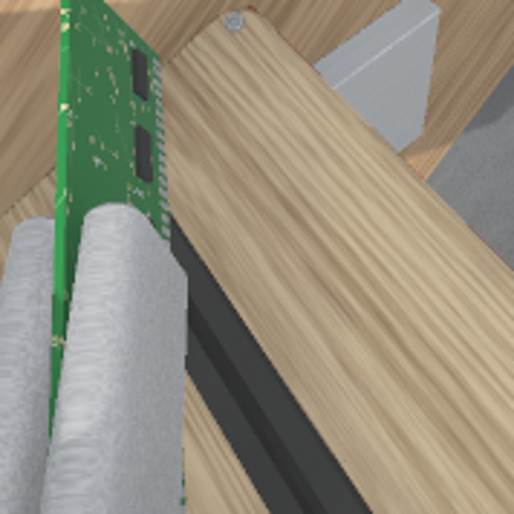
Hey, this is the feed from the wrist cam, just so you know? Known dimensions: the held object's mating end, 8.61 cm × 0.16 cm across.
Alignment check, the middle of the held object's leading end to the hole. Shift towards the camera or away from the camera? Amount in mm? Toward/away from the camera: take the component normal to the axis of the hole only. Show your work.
Leading end at (170, 308), hole at (230, 375)
Gap along the axis ≈ 9.6 mm
Pushed straight in, it lands at (191, 317)
Its miss has a component of 52.6 px away from the camera
Scale that way ≈ 5.67 px/mm
Offset = 52.6 / 5.67 = 9.3 mm
=> towards, 9.3 mm
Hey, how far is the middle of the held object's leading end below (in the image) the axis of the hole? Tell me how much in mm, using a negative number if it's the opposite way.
-5.7
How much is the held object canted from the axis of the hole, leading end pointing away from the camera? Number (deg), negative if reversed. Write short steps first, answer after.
If it were straight, the held object would be seen about 24° from end-on
It's seen about 21° from end-on
Its rear end leans 24 - 21 = 3° towards the camera, so its leading end points away from the camera
=> 3
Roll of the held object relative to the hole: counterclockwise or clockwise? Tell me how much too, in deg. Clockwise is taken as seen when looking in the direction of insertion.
clockwise, 33°
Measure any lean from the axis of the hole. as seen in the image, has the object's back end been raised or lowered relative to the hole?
it's been lowered.
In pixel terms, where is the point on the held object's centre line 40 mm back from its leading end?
(60, 270)
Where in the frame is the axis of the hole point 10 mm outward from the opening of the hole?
(209, 368)
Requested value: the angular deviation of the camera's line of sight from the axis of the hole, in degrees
19°
